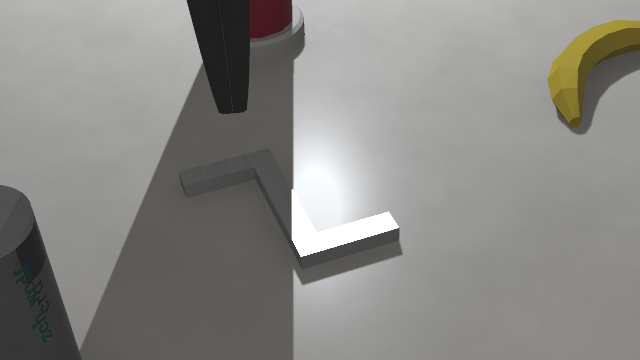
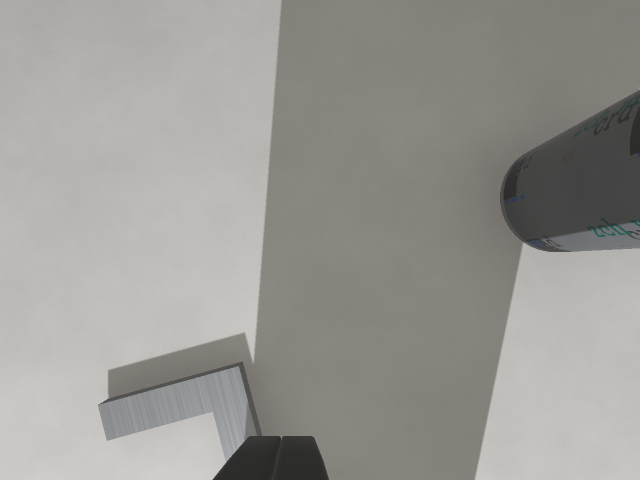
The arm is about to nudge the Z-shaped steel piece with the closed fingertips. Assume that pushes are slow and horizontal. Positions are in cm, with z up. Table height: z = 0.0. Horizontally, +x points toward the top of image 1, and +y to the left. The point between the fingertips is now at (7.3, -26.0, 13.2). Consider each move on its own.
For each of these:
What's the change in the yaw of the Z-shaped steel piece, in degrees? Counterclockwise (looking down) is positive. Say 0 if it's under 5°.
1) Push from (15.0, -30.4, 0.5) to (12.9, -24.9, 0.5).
0
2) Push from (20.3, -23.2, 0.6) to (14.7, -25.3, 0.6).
8
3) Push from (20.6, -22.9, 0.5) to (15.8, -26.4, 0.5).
0
